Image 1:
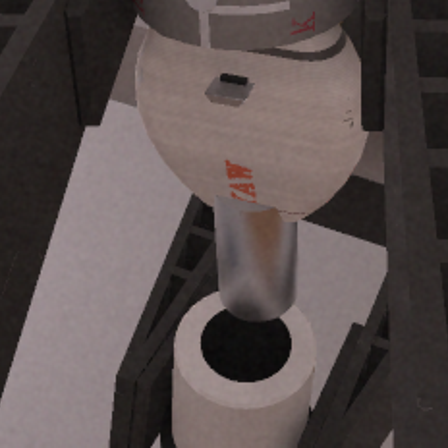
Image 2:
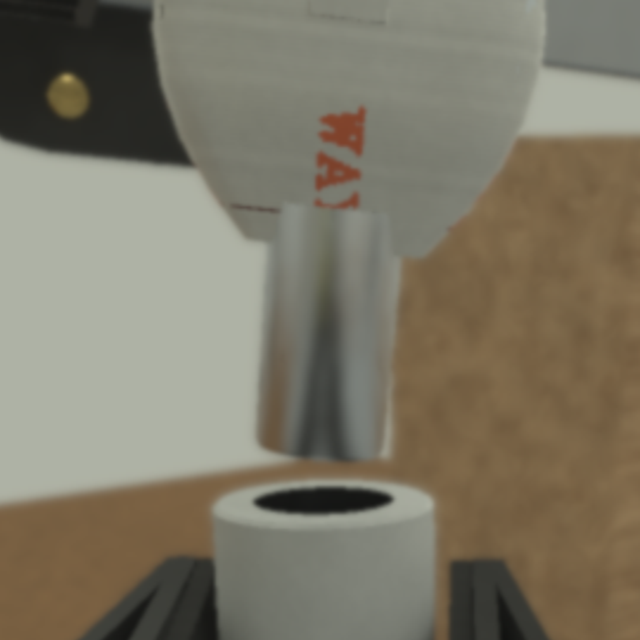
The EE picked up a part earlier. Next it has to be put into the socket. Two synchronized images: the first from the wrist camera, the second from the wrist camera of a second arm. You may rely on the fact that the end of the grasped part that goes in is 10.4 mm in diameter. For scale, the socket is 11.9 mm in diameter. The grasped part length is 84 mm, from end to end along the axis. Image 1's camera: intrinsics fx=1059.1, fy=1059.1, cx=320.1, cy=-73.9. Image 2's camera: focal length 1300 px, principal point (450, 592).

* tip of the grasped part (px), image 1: (258, 292)
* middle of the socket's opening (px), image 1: (246, 342)
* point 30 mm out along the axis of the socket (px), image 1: (260, 172)
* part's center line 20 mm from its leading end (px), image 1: (254, 172)
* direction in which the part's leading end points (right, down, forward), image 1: [0.00, 0.89, 0.46]
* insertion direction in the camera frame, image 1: [-0.09, 0.85, 0.51]
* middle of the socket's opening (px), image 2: (323, 499)
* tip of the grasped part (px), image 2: (319, 448)
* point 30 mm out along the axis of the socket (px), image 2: (311, 121)
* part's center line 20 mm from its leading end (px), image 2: (339, 187)
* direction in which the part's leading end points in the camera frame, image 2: [-0.10, 0.95, 0.30]
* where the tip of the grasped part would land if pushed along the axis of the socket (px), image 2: (321, 510)
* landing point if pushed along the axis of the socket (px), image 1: (256, 317)
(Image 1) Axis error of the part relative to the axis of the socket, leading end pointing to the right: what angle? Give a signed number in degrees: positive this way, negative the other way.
5.4
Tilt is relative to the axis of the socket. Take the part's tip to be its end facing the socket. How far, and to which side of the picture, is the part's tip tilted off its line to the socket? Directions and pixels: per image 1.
5.4° to the right
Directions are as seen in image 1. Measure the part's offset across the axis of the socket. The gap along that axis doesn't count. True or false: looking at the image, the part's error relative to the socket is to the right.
True
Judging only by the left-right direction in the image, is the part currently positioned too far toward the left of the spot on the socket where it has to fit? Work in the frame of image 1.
No
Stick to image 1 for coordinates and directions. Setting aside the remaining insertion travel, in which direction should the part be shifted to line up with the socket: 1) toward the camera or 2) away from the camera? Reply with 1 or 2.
1
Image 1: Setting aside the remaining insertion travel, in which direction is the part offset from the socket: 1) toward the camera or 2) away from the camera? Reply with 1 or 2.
2
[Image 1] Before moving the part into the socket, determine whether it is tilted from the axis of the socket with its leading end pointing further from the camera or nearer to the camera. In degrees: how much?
3.3° nearer
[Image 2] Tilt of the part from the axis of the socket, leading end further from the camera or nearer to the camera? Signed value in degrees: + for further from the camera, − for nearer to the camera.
2.1
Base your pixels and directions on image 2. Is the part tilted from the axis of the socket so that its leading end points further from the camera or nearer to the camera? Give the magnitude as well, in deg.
2.1° further
